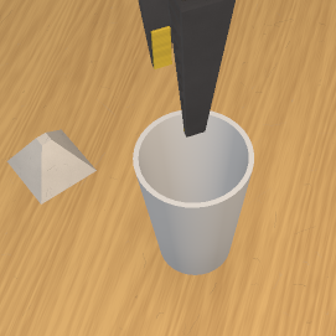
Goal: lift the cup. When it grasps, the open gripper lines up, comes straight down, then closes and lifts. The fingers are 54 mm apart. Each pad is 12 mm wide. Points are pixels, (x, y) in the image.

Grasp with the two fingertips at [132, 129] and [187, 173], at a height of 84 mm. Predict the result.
It's held firmly, and lifts cleanly.
